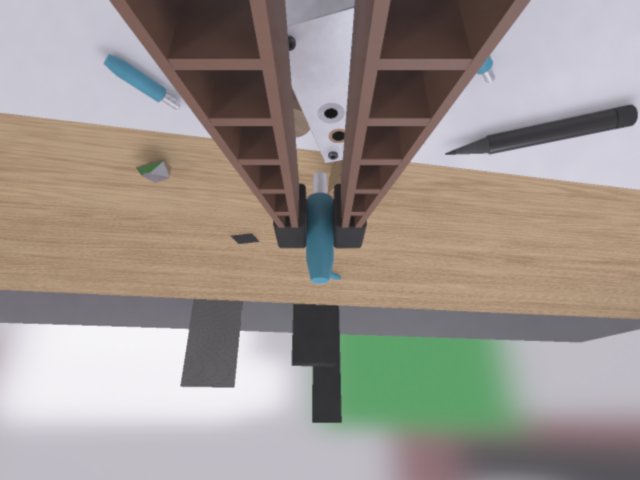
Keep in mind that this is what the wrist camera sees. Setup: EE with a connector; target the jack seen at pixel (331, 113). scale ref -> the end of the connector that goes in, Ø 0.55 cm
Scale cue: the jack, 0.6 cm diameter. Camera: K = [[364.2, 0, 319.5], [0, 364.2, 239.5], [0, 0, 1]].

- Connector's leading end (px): (319, 174)
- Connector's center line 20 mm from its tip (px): (319, 221)
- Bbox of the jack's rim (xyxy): [323, 108, 338, 118]
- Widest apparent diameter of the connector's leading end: 10 px
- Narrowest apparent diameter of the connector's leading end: 6 px
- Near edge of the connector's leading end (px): (319, 171)
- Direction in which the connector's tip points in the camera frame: [0.00, -0.90, 0.44]
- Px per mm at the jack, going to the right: 2.4
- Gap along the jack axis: 32.4 mm
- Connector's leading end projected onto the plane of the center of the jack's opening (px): (319, 110)

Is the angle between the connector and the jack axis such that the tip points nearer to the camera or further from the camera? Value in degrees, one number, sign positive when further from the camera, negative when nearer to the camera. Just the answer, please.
0

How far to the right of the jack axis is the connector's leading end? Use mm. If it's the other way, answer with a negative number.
-4.6

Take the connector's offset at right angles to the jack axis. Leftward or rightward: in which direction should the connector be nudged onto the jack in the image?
Rightward
